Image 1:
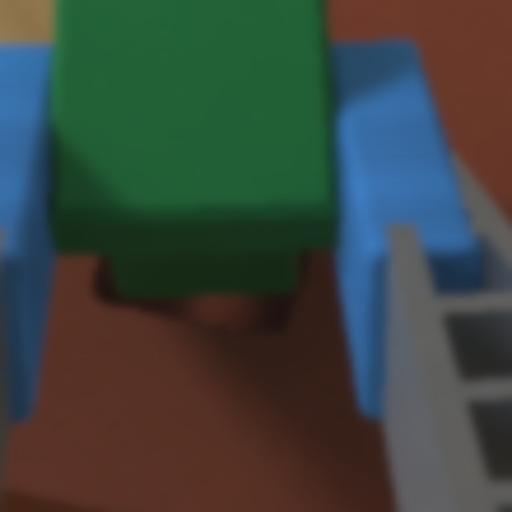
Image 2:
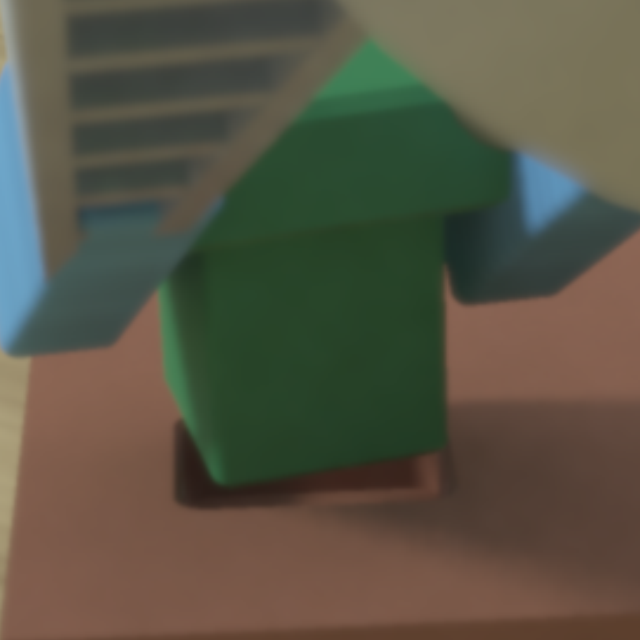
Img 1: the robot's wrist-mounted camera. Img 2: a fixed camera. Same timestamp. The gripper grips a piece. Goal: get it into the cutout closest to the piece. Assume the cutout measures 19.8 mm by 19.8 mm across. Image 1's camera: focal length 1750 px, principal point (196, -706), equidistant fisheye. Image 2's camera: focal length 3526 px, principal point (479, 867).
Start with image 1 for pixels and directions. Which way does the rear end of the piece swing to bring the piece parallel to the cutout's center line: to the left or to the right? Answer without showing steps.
Right
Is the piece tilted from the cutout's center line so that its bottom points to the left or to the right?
Right
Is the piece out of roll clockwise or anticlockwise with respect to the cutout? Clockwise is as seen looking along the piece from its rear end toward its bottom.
Anticlockwise
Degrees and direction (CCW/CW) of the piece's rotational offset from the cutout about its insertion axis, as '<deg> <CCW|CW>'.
13 CCW
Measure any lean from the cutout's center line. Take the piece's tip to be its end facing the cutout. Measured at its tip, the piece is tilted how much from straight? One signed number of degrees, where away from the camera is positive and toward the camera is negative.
+10°
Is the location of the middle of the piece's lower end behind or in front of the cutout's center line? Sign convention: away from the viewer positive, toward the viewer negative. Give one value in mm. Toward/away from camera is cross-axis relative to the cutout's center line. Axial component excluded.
0.6
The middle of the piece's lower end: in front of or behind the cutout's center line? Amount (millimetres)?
0.6 mm behind
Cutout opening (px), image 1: (209, 238)
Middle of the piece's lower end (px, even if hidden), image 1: (206, 220)
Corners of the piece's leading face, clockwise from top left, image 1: (127, 154), (282, 149), (288, 288), (126, 293)
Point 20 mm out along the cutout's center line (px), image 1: (210, 133)
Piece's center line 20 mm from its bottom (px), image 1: (196, 141)
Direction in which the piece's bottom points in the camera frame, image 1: [0.05, 0.80, 0.60]
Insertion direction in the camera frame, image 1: [0.00, 0.89, 0.46]
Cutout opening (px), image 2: (312, 454)
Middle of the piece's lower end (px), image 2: (304, 418)
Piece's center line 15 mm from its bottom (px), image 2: (296, 239)
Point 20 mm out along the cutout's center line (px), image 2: (302, 197)
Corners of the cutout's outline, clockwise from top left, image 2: (181, 416), (434, 405), (451, 496), (182, 508)
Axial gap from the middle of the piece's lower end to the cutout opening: 2.8 mm
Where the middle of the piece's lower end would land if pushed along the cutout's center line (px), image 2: (305, 452)
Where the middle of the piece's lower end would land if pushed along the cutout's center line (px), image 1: (206, 234)
